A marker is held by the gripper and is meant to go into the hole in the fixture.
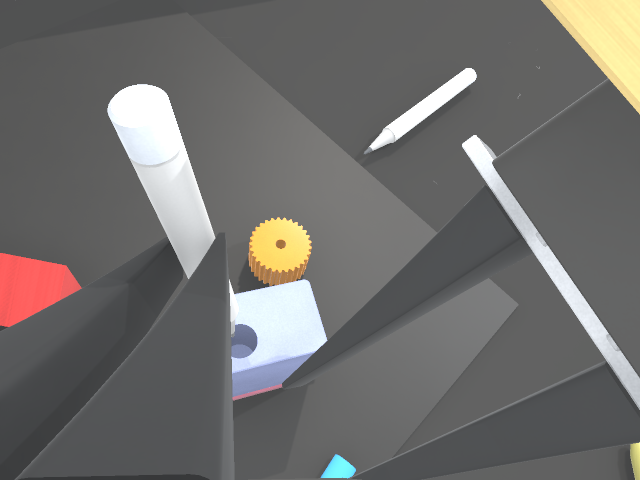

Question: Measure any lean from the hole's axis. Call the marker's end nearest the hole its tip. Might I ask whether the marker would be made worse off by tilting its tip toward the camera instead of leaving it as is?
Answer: Yes
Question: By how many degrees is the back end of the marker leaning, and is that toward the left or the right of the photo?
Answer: 9°, toward the left.
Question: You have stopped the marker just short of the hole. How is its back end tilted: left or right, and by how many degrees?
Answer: Left, 9°
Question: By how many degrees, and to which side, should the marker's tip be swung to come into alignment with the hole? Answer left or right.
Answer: 9 degrees, left
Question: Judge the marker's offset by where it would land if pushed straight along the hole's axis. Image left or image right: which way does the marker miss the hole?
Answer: Image left
